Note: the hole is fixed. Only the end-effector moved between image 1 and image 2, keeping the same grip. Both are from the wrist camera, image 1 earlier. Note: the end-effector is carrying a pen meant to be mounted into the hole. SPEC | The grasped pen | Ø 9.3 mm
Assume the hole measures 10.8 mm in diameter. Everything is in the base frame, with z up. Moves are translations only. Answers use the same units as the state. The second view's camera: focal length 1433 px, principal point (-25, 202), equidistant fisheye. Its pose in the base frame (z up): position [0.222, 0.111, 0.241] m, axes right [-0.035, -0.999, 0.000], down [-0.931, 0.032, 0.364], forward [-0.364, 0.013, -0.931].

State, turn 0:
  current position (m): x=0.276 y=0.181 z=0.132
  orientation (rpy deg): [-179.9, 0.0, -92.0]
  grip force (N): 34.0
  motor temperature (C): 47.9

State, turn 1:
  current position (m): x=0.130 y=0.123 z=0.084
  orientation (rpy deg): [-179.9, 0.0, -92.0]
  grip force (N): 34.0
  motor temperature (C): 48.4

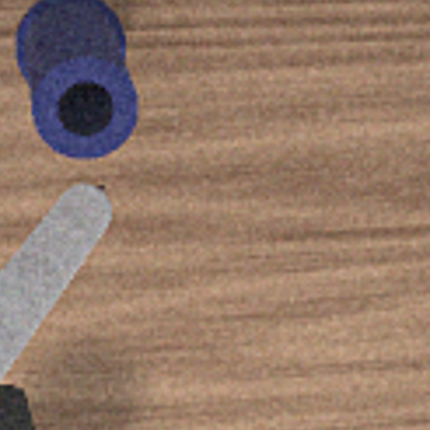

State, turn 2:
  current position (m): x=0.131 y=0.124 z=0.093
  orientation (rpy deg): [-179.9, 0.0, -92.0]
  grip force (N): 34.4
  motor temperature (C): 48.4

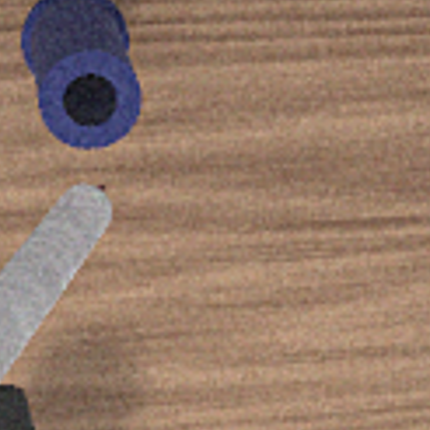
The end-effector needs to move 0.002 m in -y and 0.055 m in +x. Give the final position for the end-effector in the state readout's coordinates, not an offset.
x=0.186 y=0.122 z=0.093

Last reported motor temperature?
48.4 C

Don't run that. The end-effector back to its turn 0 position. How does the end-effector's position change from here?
x=0.145 y=0.057 z=0.039

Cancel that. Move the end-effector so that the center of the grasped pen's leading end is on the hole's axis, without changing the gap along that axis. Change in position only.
x=0.007 y=0.000 z=0.000
